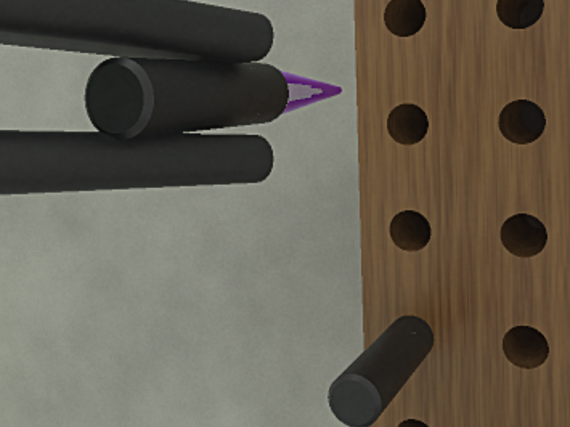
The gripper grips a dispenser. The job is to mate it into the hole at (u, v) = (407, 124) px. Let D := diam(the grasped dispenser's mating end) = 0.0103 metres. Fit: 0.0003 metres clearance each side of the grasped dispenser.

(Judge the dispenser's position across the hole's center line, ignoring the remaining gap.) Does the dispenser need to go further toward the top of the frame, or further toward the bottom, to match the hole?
Further toward the bottom
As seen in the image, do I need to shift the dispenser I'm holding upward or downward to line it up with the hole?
downward
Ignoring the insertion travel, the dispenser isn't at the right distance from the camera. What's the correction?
Bring it closer to the camera.
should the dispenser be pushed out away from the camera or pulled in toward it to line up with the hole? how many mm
pulled in toward the camera, 10 mm
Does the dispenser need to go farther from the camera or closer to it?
Closer to the camera, by 10 mm.
